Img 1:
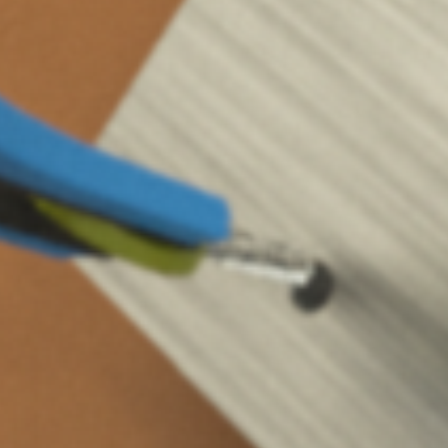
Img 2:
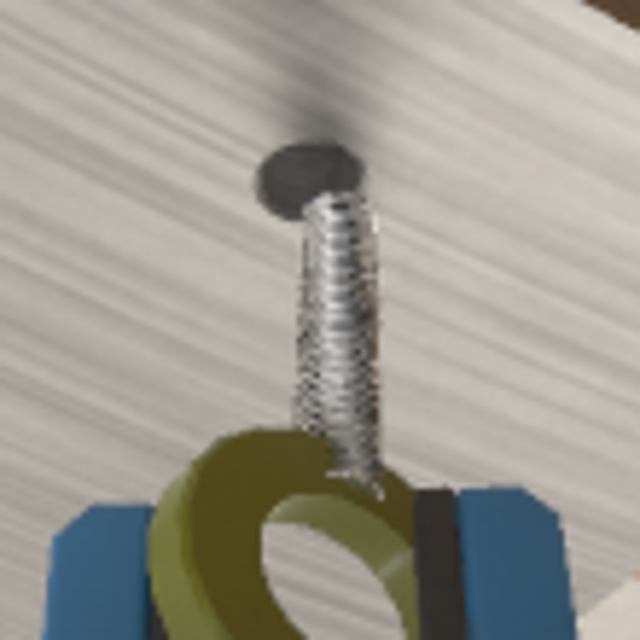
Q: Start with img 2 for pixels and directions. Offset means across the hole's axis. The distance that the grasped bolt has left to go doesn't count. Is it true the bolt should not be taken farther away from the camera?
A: Yes

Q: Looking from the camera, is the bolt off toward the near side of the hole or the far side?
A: Far side

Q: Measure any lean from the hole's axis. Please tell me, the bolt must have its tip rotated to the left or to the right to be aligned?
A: To the left.

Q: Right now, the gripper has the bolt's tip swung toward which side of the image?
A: Right

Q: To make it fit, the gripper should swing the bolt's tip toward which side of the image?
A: Left

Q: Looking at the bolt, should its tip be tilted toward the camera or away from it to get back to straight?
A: toward

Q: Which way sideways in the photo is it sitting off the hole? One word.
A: right

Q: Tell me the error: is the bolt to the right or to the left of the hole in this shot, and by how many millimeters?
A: To the right, 1.3 millimeters
